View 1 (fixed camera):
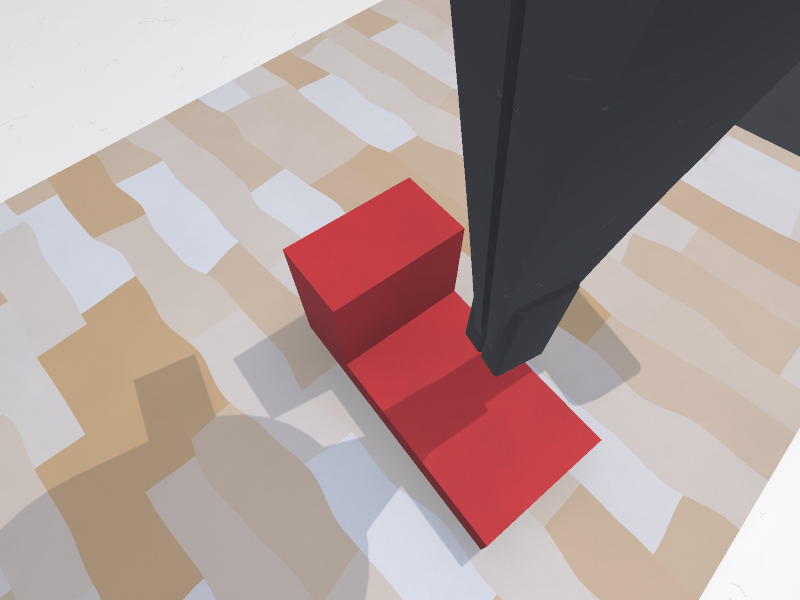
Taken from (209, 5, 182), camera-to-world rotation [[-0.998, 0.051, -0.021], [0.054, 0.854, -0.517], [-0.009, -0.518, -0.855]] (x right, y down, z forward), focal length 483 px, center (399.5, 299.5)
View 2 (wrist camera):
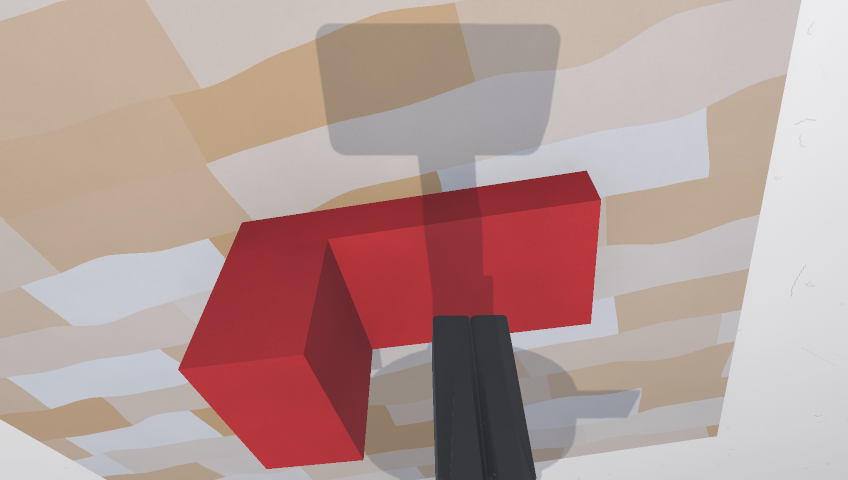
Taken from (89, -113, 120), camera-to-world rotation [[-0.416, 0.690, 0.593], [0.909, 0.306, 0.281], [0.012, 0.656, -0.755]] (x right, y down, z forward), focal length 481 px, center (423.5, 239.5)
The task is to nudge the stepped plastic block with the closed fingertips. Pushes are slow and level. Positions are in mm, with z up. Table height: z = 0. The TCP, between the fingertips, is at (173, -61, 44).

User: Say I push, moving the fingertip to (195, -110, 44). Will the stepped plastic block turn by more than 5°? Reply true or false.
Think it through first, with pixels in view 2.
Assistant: The push goes from (467, 337) to (255, 338).
In view 2, it goes mostly left.
The center of mass is at (371, 308). Projected to the push's height, it's at (364, 377).
The push's line passes above the center of mass.
Pushing left, above the center of mass, turns it counterclockwise.
Answer: true

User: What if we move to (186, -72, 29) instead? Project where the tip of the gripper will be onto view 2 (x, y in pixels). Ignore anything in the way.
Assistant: (408, 310)

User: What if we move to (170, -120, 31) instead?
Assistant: (249, 223)
